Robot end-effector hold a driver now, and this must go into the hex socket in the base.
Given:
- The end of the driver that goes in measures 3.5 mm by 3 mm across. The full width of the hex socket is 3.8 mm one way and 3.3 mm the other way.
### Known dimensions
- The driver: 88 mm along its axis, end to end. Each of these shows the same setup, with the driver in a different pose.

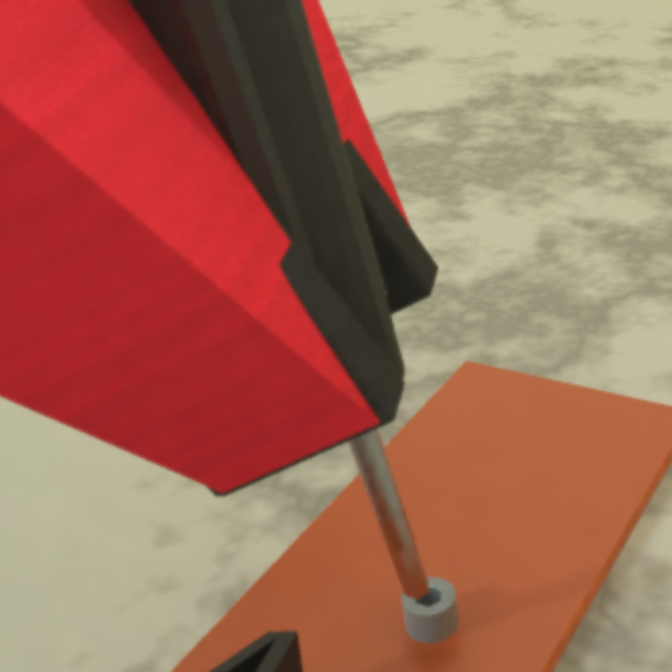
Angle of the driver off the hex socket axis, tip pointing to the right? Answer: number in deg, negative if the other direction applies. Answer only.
7
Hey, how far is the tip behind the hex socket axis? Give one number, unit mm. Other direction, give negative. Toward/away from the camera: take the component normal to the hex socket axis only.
-2
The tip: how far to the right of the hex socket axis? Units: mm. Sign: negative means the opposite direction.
-1
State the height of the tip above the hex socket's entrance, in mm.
3

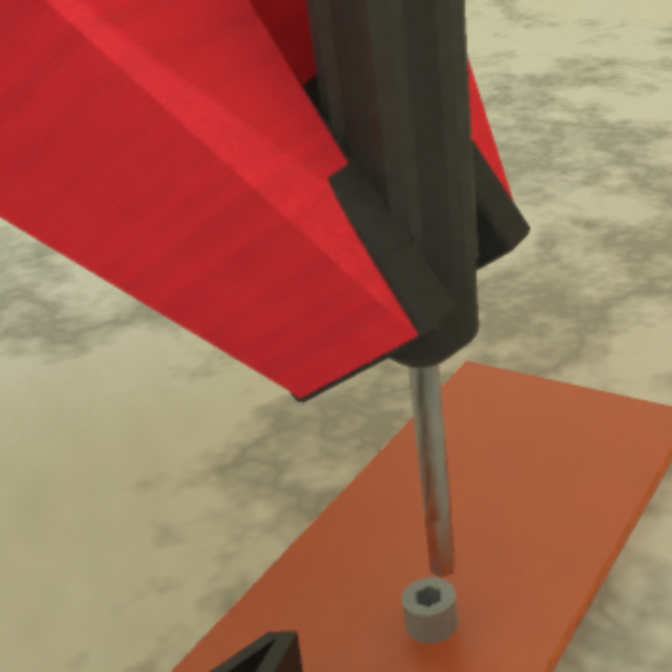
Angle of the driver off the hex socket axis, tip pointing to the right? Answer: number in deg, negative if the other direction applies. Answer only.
-1
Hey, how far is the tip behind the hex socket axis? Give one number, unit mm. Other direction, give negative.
1
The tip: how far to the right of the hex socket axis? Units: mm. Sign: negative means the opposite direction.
2
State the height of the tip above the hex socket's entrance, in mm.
3

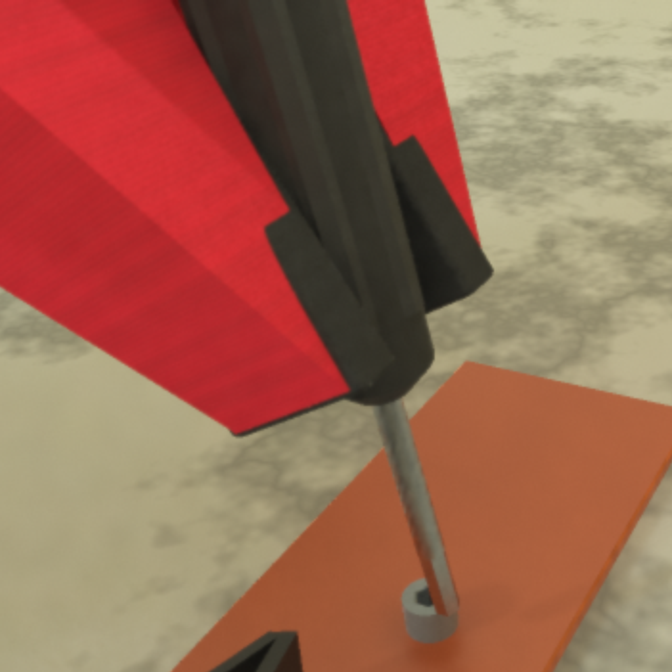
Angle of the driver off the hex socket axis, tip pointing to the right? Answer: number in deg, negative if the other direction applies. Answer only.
7
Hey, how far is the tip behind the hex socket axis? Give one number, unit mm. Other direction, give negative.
-4
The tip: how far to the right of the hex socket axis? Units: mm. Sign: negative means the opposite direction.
2
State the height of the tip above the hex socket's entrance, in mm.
1

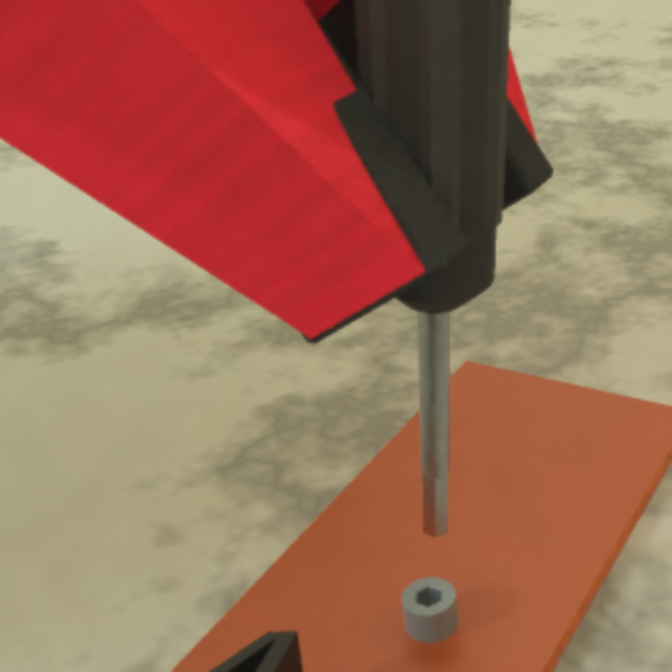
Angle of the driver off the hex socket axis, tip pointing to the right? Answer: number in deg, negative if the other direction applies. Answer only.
-5
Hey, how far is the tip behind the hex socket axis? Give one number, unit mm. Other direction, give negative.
1
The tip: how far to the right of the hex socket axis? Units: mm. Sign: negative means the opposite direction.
2
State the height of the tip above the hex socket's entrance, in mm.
10

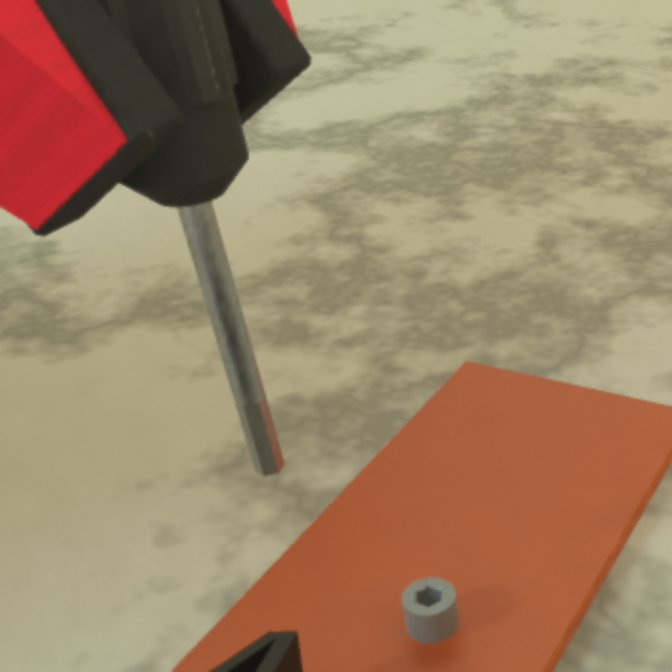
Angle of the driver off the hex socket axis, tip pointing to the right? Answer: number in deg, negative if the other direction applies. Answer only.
2
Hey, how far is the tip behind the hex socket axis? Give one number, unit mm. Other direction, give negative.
5
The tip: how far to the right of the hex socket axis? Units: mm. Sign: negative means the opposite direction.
-16
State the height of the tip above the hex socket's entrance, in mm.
21

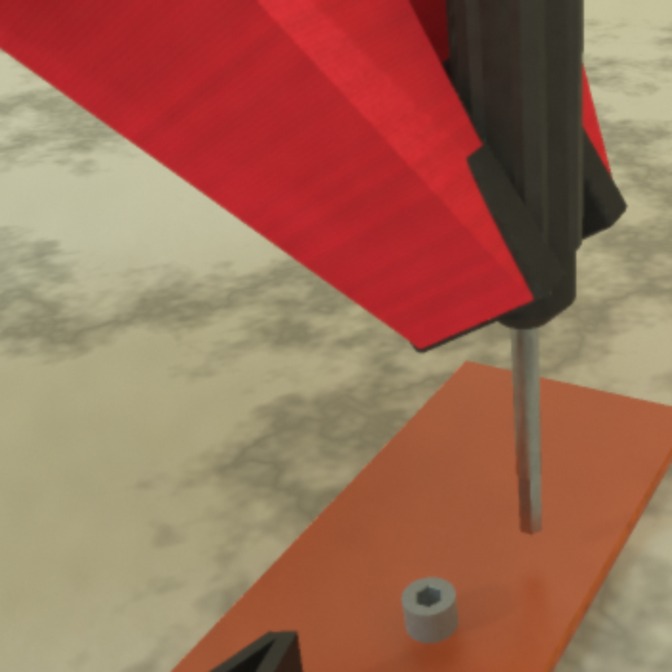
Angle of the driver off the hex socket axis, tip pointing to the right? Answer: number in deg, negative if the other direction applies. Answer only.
-1
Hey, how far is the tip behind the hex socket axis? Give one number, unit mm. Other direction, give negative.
11
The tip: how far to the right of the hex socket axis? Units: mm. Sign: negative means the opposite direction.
15
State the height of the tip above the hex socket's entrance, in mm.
0
